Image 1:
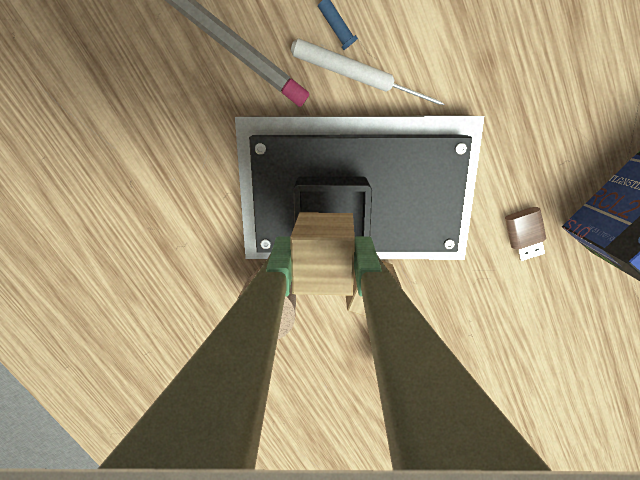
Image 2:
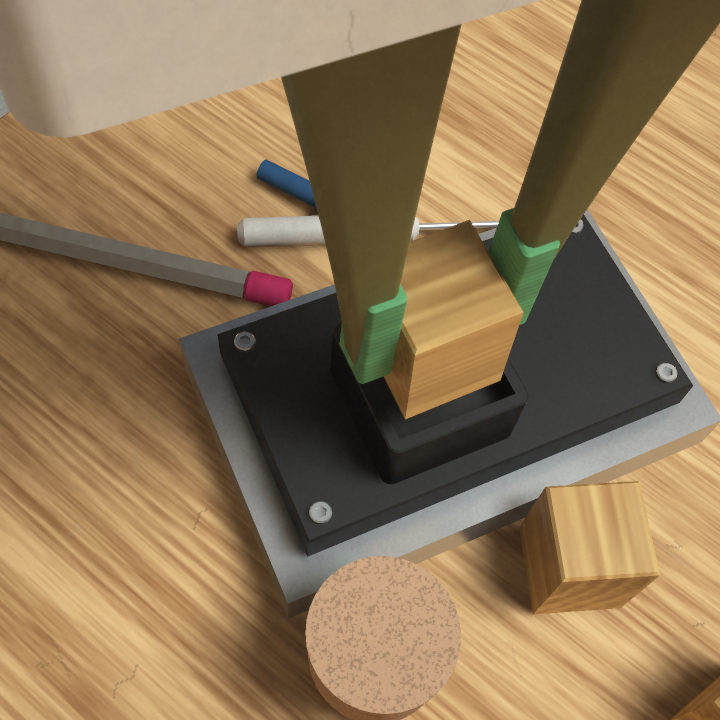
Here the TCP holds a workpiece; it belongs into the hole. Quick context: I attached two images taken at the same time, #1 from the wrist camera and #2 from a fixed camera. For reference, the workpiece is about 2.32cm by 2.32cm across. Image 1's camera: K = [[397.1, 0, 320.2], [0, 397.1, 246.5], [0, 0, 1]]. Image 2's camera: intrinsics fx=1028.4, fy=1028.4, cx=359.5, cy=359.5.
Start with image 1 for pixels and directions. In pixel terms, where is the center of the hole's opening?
(332, 223)
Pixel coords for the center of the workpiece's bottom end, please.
(326, 237)
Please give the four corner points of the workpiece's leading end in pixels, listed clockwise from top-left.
(301, 213), (351, 214), (349, 260), (302, 259)
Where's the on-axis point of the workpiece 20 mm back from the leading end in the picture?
(324, 254)
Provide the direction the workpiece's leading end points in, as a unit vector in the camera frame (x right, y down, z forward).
[0.06, -0.36, 0.93]
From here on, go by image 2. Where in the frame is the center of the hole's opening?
(430, 362)
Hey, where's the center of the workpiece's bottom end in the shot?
(430, 357)
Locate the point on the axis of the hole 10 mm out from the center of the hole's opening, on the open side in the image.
(435, 342)
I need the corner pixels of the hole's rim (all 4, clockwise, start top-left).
(346, 331), (458, 290), (515, 393), (399, 439)
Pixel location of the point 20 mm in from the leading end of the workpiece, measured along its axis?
(437, 315)
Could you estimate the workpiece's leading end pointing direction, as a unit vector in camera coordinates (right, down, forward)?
[-0.02, 0.43, 0.90]
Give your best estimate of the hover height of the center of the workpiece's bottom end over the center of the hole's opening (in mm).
11 mm
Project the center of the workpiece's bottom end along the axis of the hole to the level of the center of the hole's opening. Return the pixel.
(424, 378)
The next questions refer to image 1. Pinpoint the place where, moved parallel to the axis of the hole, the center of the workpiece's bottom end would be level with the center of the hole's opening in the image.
(326, 229)
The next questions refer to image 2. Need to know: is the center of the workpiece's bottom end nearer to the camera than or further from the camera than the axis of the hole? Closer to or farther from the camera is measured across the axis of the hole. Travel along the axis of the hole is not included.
Nearer
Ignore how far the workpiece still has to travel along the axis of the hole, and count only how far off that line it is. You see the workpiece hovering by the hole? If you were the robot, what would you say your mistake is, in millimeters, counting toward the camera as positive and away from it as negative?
+4 mm
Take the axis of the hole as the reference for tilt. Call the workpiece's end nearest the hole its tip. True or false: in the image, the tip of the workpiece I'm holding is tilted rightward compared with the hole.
True
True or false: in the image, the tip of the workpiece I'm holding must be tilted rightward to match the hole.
False
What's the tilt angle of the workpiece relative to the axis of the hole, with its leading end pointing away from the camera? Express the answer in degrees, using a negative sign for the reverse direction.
2
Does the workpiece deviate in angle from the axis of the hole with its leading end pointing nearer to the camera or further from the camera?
Further
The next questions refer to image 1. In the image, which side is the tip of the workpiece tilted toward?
Right
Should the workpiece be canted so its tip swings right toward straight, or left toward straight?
Left
